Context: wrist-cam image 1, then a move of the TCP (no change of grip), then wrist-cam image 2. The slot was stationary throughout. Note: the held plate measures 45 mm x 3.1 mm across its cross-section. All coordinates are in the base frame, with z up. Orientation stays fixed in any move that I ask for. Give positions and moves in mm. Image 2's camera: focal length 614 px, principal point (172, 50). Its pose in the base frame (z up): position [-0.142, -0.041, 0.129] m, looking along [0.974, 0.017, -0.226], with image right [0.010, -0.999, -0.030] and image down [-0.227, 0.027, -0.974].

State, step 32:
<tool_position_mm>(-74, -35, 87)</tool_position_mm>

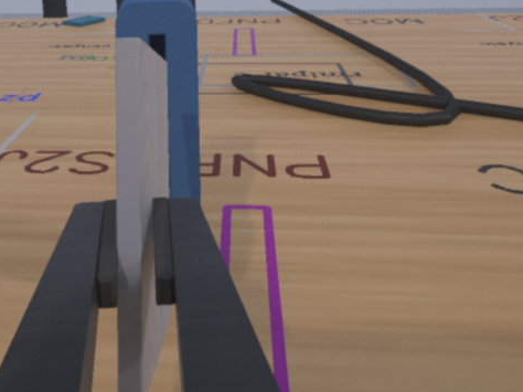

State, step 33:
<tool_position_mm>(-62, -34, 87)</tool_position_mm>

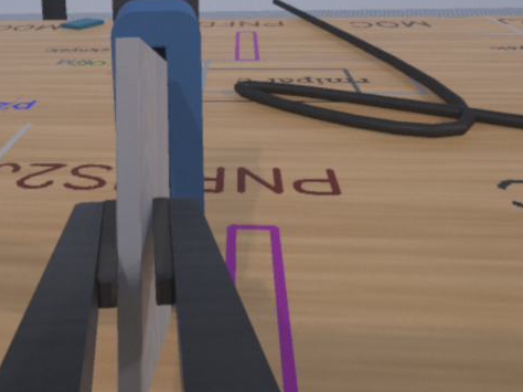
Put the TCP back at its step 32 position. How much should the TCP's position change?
(-12, -1, 0)
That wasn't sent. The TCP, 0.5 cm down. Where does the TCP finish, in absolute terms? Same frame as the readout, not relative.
(-62, -34, 82)
